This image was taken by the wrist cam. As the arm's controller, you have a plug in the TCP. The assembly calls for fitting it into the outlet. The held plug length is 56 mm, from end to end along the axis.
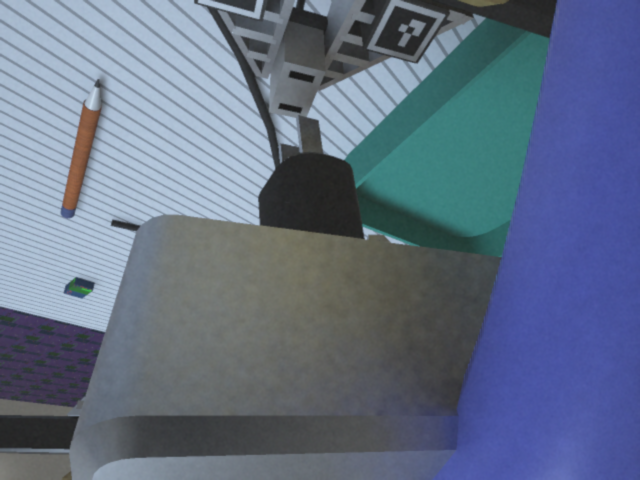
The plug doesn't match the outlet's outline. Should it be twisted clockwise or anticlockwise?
anticlockwise
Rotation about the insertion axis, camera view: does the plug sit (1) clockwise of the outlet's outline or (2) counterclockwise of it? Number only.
1
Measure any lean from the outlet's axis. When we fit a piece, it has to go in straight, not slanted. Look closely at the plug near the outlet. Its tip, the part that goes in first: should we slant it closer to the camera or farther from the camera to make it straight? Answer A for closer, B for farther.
B
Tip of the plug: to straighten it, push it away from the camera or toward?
Away
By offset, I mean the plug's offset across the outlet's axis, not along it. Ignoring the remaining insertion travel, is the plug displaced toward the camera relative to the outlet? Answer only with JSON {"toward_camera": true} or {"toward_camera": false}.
{"toward_camera": false}
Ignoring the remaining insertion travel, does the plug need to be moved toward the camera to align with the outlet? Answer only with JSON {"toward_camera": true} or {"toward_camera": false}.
{"toward_camera": true}
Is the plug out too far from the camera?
Yes
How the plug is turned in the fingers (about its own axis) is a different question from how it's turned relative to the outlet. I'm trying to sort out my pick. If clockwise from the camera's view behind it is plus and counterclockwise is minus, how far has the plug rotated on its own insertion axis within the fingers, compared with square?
26.2°
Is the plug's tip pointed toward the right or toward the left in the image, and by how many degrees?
Toward the left, 5.0°
